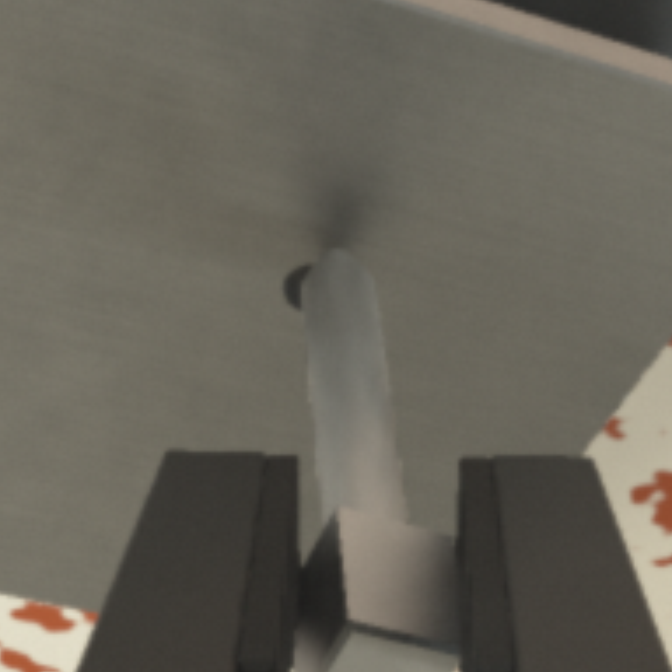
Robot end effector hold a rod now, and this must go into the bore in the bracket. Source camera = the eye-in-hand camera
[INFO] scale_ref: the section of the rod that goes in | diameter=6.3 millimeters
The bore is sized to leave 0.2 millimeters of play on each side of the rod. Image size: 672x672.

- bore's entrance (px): (320, 289)
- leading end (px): (335, 264)
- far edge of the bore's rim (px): (319, 315)
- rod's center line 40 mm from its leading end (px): (374, 601)
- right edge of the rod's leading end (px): (354, 264)
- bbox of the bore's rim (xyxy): [282, 263, 358, 315]
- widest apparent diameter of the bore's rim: 76 px
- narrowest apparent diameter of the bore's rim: 52 px
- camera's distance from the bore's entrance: 15.6 cm
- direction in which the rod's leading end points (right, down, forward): [-0.09, -0.71, 0.70]
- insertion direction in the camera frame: [0.01, -0.83, 0.56]
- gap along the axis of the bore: 1.4 mm
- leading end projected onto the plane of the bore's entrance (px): (335, 252)
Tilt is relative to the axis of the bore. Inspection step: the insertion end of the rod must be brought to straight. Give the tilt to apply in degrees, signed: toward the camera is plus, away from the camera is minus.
11°
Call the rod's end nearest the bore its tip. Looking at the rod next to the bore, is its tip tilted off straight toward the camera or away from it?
Its tip is tilted off away from the camera.
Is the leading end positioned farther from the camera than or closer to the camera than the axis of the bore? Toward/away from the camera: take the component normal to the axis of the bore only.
closer
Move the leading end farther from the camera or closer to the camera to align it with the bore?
farther
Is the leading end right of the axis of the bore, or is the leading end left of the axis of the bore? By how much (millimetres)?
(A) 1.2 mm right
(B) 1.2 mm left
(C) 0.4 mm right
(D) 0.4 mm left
A
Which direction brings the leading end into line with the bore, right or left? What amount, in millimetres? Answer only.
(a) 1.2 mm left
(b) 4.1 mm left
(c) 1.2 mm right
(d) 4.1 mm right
a
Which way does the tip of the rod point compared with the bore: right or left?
Left
